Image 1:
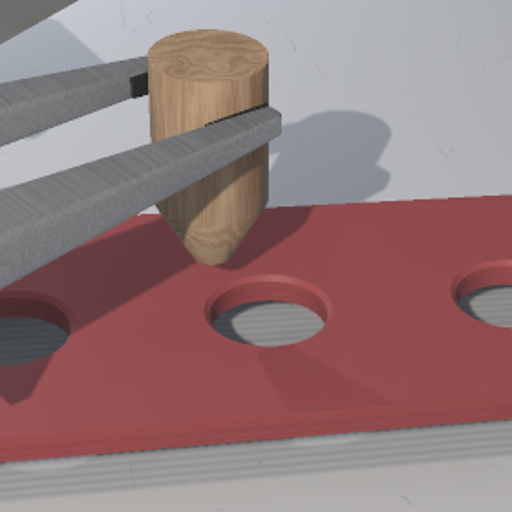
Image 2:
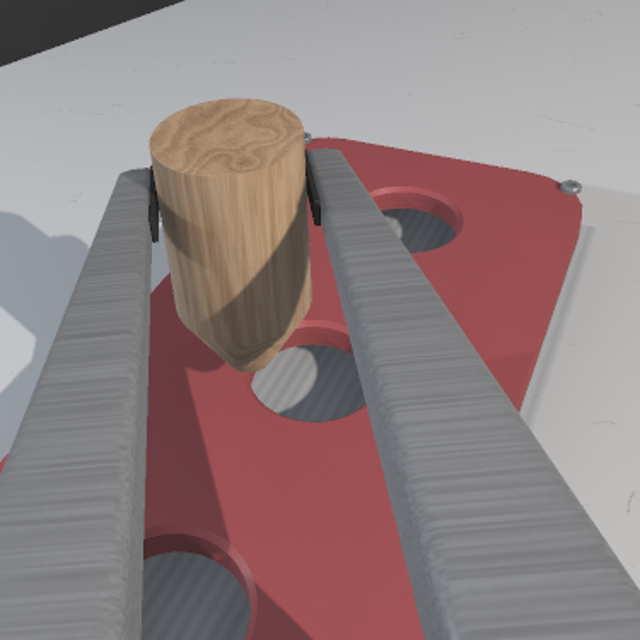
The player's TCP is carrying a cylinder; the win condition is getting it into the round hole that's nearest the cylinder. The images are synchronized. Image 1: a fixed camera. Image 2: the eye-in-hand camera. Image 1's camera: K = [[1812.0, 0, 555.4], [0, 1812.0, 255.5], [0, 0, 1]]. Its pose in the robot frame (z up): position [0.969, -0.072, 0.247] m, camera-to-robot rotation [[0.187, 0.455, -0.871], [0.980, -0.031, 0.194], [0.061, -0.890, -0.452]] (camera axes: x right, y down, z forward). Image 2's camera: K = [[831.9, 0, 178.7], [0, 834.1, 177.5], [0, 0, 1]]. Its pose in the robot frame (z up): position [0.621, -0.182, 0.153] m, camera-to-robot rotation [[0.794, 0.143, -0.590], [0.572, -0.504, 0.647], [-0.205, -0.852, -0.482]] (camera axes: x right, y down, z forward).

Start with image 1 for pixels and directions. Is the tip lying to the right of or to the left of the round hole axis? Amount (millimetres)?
15 mm left

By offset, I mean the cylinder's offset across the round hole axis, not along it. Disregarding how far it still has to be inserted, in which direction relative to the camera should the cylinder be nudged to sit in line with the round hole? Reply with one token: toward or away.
toward

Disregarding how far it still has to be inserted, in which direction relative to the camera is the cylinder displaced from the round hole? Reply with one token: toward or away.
away
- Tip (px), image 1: (212, 254)
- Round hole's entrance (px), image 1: (268, 309)
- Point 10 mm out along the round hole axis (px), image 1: (268, 278)
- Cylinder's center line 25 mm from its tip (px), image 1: (210, 174)
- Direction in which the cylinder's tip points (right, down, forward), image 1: [-0.09, 0.84, 0.53]
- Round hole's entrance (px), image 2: (312, 367)
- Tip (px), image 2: (249, 355)
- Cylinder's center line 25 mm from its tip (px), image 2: (240, 272)
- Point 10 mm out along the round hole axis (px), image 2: (310, 337)
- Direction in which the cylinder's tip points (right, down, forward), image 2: [0.12, 0.84, 0.53]
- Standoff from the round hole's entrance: 13 mm
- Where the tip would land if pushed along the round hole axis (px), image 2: (253, 394)
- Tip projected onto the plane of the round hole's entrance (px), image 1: (213, 294)

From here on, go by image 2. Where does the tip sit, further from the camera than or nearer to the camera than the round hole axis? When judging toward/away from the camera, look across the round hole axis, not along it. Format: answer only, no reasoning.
Nearer

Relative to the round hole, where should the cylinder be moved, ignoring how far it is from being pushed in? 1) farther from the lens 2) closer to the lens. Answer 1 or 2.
1
